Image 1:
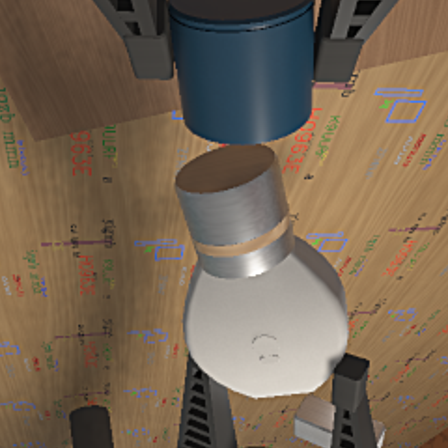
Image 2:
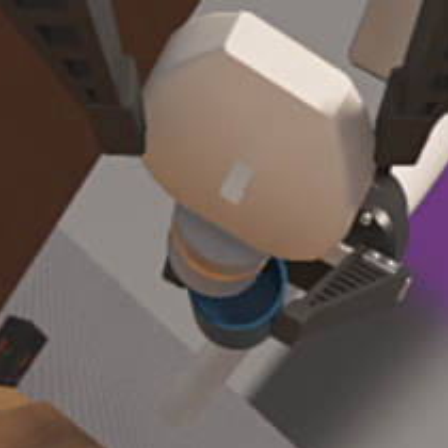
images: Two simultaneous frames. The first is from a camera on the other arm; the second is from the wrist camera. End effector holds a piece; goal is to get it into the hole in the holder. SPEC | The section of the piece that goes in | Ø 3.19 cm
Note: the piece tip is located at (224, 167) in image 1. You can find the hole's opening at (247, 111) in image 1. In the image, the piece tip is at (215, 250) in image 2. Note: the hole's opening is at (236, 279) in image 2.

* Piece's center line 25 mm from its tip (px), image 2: (228, 216)

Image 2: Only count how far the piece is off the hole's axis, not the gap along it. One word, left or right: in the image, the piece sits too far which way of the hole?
left

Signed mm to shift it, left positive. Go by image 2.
-6 mm

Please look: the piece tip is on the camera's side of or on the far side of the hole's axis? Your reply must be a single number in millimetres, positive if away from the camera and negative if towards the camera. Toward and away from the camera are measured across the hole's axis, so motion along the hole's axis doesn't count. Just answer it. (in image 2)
+4
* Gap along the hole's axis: 16 mm
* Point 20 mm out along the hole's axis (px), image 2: (235, 257)
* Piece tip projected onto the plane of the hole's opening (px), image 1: (219, 113)

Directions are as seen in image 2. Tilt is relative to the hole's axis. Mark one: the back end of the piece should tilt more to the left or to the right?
left

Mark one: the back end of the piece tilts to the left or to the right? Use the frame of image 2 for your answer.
right
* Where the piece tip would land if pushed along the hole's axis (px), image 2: (217, 268)

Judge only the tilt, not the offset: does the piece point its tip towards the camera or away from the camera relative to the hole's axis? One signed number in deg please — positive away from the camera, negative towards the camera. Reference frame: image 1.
+7

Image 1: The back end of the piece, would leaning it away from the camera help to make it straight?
Yes
